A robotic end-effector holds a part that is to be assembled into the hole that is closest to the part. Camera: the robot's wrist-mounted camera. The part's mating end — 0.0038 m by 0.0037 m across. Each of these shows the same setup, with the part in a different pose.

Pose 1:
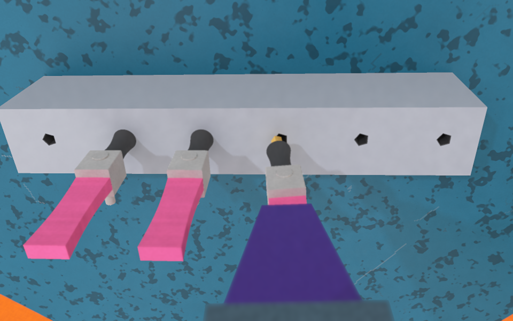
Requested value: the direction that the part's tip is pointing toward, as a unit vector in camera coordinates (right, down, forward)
[-0.04, -0.52, 0.85]

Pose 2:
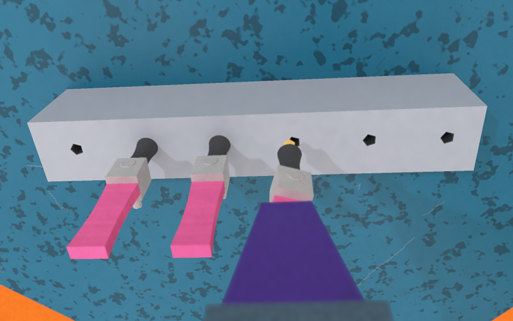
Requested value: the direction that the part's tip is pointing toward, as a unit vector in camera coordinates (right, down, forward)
[0.05, -0.50, 0.87]

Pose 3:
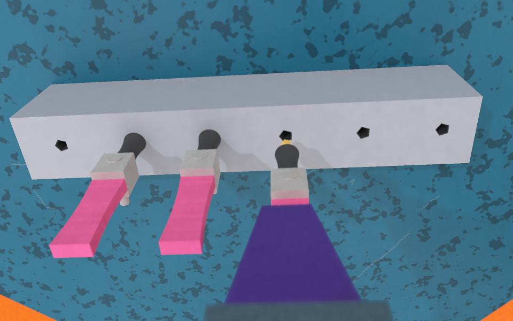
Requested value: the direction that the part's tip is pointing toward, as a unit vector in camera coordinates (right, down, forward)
[0.03, -0.50, 0.87]

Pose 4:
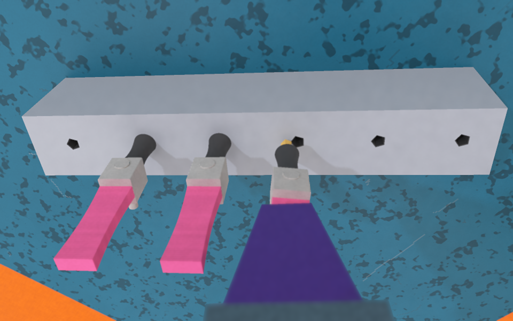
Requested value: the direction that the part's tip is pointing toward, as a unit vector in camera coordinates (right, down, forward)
[0.03, -0.50, 0.87]

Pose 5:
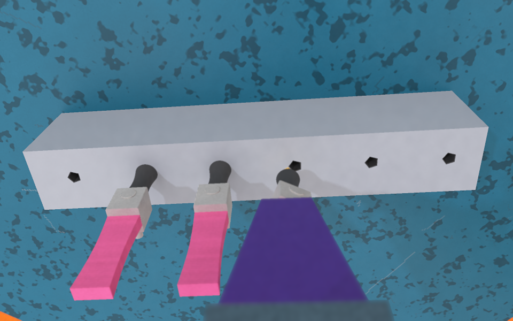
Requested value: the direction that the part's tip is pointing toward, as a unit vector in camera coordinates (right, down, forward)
[0.04, -0.32, 0.95]

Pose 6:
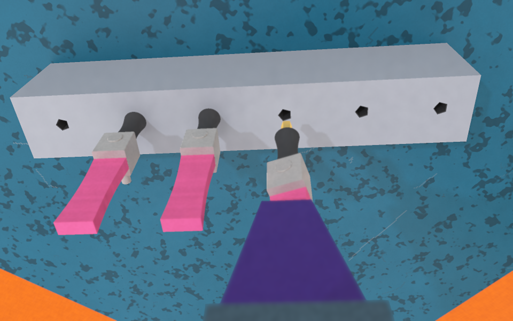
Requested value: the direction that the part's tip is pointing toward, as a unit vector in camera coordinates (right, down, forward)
[0.02, -0.61, 0.79]

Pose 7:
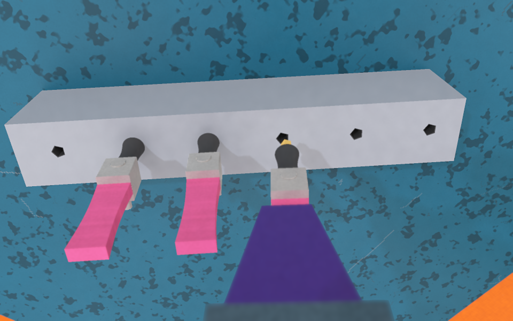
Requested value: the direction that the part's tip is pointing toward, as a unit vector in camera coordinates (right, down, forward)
[0.03, -0.50, 0.87]

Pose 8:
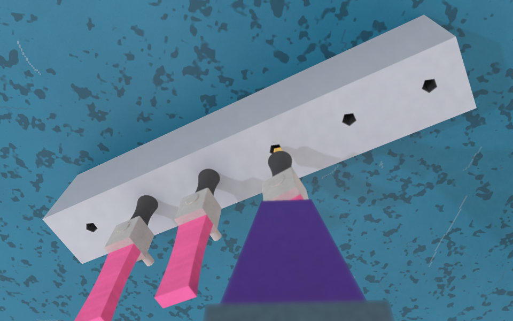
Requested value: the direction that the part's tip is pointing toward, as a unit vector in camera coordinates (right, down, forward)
[-0.03, -0.45, 0.89]
